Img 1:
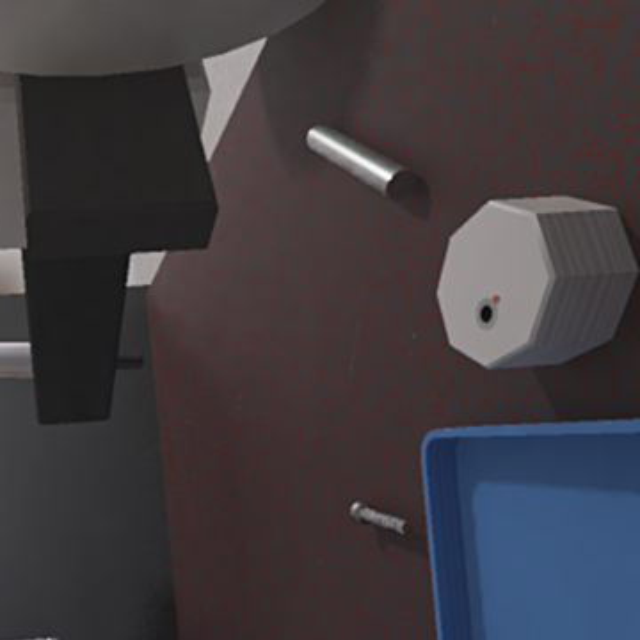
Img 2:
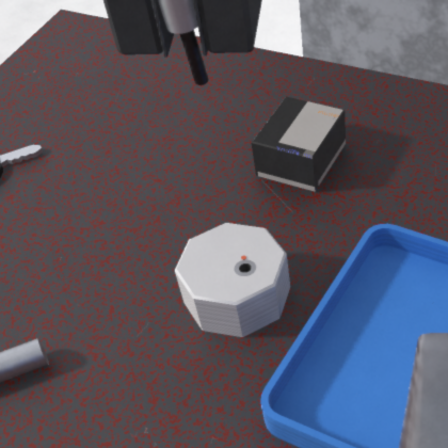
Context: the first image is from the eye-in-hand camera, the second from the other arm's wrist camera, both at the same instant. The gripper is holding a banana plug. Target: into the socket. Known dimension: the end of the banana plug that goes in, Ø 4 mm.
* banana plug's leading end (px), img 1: (142, 361)
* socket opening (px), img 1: (486, 313)
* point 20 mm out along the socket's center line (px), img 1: (412, 319)
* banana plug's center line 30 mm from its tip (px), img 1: (31, 360)
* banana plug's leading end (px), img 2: (202, 82)
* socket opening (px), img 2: (245, 268)
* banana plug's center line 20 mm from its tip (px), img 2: (182, 16)
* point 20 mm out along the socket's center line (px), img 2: (238, 230)
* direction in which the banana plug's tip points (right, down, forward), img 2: [0.15, 0.61, 0.78]
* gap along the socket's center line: 89.7 mm
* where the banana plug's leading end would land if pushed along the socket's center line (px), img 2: (242, 289)
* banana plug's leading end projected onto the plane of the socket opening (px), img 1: (463, 338)

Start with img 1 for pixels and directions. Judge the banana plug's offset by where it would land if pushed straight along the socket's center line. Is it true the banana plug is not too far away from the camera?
No

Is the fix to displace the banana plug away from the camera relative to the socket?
No

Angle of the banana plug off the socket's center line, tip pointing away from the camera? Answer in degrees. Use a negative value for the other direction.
-3

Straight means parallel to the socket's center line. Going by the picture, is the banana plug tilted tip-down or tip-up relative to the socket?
tip-down

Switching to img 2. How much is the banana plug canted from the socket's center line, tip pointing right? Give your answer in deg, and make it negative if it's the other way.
5

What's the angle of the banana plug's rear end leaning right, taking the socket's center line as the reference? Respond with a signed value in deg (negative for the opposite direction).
-5
